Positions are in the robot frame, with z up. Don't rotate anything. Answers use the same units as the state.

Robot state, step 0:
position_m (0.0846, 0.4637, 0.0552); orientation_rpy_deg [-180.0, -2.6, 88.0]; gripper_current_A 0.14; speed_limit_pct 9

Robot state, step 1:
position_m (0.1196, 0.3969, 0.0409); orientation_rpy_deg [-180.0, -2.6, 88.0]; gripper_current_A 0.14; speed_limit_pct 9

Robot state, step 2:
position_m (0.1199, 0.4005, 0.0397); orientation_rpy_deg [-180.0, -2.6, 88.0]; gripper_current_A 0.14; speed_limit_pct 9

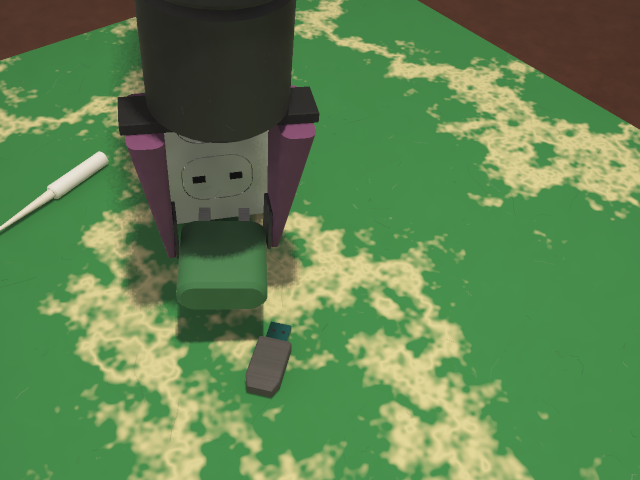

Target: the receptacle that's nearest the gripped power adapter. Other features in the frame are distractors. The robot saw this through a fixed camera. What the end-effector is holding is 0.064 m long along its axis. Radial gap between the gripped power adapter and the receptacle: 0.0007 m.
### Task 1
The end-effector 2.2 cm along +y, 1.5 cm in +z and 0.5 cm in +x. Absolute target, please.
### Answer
(0.1249, 0.4225, 0.0547)
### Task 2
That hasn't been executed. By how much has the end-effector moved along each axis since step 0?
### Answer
(0.0353, -0.0632, -0.0155)
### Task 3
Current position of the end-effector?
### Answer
(0.1199, 0.4005, 0.0397)
